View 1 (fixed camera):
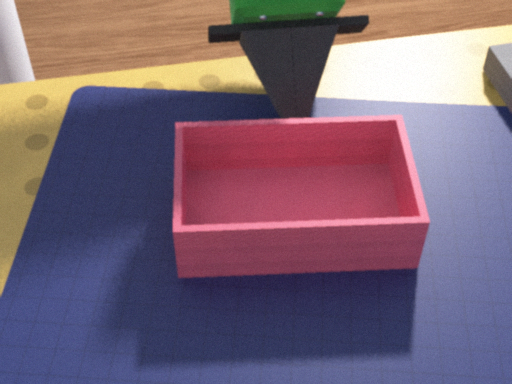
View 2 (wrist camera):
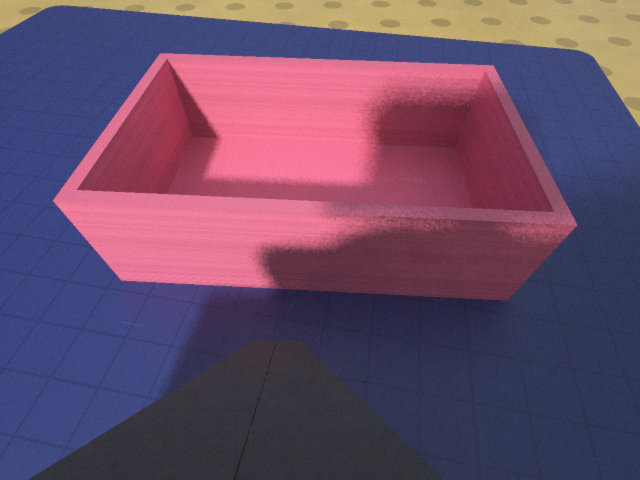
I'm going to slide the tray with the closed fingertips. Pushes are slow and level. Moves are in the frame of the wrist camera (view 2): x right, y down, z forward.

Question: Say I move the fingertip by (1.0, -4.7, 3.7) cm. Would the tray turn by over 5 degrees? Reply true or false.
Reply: false
